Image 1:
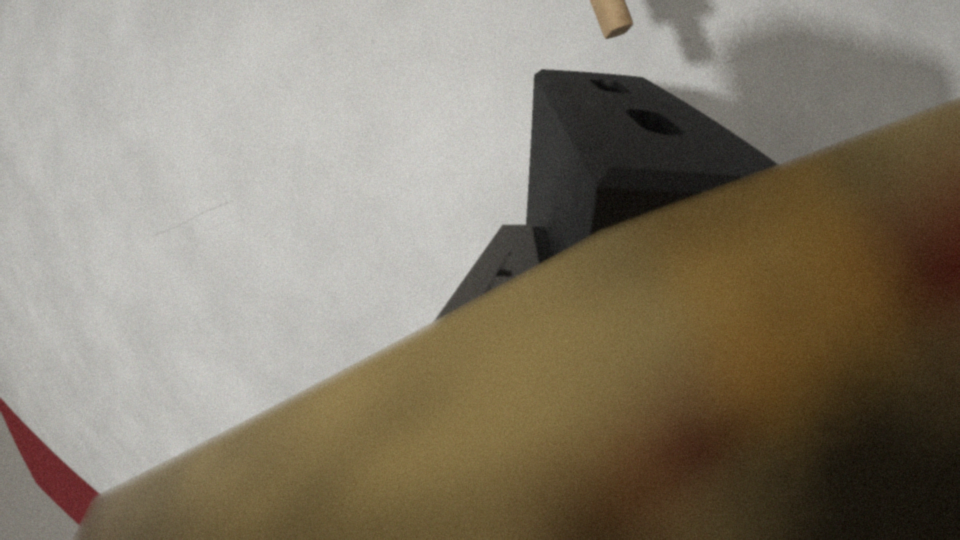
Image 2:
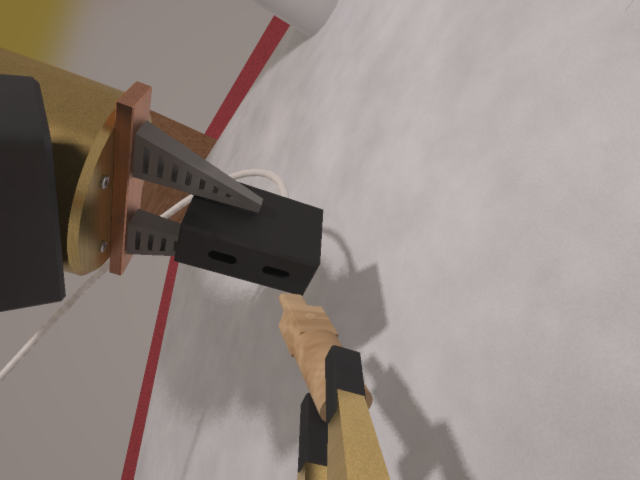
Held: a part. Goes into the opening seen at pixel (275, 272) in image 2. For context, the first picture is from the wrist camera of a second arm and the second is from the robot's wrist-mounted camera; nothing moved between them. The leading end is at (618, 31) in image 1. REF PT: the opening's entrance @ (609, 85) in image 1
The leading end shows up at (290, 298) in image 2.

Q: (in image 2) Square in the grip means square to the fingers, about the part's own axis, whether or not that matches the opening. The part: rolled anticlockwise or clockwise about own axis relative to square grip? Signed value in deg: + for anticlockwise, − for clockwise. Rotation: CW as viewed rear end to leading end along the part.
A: -1
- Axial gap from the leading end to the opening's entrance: 8.3 mm
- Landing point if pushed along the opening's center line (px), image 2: (292, 282)
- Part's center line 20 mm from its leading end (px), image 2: (306, 329)
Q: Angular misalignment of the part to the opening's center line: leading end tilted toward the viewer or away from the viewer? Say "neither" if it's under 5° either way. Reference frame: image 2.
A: Away
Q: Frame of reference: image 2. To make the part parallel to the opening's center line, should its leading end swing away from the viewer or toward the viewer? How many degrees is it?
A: 18° toward
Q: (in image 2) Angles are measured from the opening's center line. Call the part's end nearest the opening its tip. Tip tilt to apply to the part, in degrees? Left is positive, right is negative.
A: -20°
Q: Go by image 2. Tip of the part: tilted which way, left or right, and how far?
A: 20° to the left
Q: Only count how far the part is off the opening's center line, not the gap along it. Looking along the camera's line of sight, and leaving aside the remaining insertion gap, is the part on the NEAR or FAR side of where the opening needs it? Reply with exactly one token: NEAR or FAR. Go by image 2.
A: FAR
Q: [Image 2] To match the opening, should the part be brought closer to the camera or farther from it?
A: Closer
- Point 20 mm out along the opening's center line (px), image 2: (269, 312)
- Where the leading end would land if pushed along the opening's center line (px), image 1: (614, 78)
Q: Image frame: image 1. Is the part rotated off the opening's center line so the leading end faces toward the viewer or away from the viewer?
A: Toward
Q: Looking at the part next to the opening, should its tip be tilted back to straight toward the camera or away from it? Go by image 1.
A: Its tip should be tilted back away from the camera.
